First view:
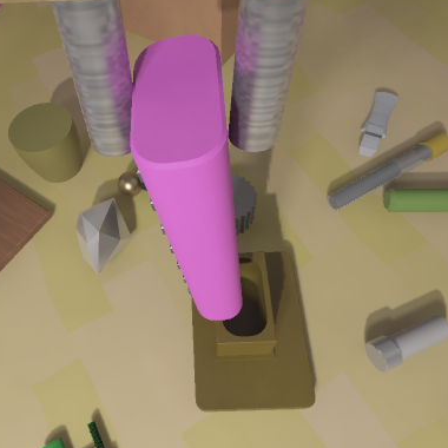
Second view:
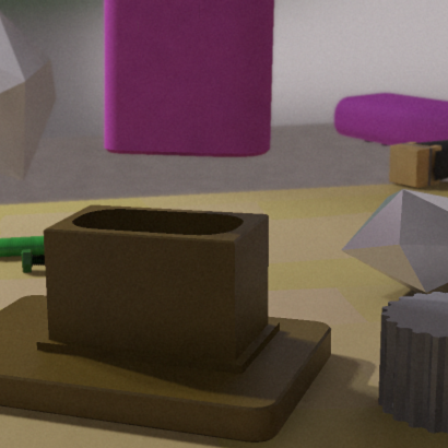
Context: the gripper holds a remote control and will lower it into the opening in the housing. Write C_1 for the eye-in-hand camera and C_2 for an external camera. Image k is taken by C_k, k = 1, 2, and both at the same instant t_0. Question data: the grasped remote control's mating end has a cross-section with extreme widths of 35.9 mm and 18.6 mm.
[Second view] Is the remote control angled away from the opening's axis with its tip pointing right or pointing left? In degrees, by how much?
Left, 1.8°
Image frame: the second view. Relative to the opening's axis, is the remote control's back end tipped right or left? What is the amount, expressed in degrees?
Right, 1.8°
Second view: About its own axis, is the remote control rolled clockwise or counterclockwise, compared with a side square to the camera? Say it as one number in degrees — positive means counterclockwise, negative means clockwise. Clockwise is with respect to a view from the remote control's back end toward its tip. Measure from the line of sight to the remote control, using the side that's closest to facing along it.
-19.5
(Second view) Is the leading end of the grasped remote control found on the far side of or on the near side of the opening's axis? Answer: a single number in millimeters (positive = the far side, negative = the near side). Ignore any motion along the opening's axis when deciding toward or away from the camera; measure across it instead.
9
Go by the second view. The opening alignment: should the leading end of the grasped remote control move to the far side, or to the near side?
Near side
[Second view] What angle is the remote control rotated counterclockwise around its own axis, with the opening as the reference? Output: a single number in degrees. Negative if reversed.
-0.4
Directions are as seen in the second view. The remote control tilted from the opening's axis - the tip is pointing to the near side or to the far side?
Near side
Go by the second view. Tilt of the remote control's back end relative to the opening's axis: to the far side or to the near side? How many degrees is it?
Far side, 4.8°
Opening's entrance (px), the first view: (242, 295)
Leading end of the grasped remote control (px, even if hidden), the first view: (217, 278)
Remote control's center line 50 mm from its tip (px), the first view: (204, 218)
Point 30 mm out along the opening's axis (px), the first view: (247, 268)
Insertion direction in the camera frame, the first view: [0.09, 0.45, 0.89]
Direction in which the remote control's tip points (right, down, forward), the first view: [0.17, 0.44, 0.88]
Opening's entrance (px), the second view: (156, 221)
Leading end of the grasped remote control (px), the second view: (185, 152)
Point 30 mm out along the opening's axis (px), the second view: (153, 80)
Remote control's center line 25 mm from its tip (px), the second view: (187, 35)
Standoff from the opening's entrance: 13 mm
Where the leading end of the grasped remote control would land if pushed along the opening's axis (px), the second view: (186, 211)
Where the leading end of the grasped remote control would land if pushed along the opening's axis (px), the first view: (217, 289)
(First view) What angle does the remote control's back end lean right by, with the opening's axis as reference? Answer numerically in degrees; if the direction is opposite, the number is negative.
-5.1
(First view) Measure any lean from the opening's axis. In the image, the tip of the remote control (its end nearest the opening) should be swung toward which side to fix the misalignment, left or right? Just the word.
left
